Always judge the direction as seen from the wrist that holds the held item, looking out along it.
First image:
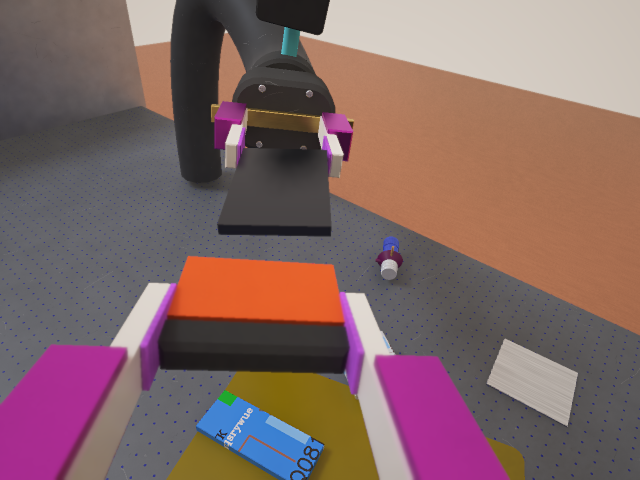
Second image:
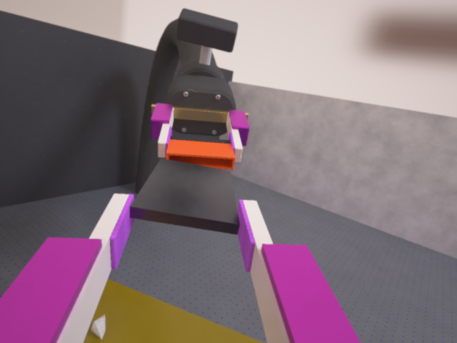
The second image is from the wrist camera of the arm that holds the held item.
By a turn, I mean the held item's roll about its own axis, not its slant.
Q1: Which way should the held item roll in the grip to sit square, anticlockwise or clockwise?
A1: anticlockwise
